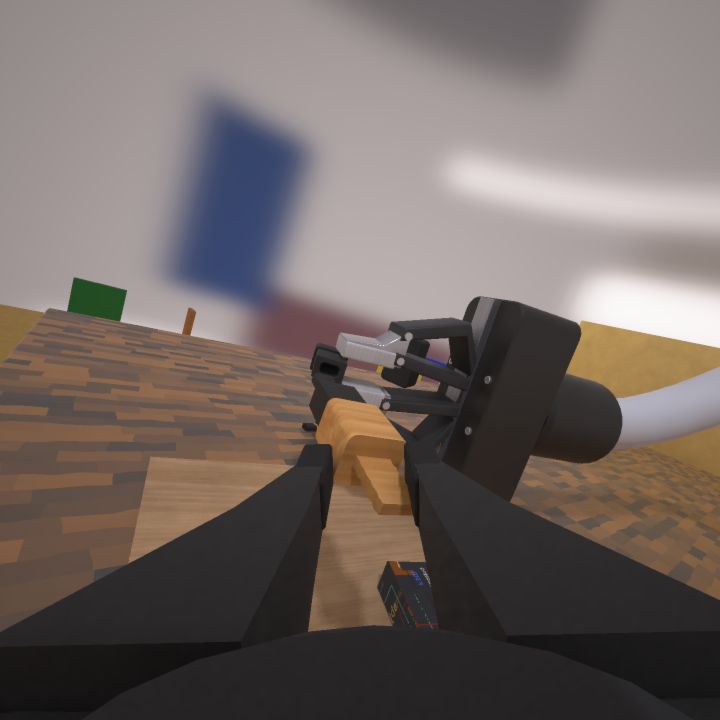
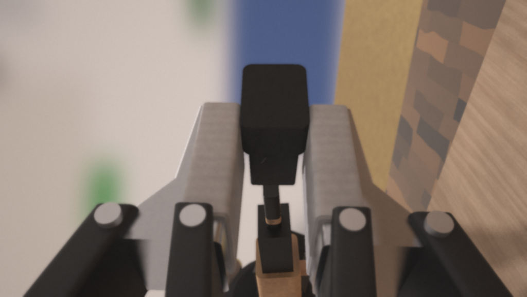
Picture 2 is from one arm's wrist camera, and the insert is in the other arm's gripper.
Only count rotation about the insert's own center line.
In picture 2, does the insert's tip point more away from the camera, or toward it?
toward

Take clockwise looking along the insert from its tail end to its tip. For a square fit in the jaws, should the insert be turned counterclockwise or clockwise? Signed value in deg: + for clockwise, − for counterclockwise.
-24
